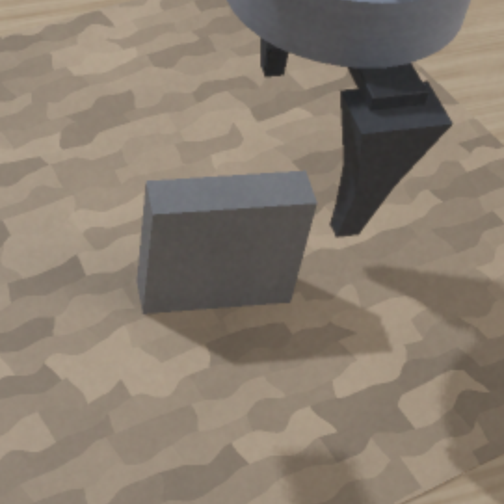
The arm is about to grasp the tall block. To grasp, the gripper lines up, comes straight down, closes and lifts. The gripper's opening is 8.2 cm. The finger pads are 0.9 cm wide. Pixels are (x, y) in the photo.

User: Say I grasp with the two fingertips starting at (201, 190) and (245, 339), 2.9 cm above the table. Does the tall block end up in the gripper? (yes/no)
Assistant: yes
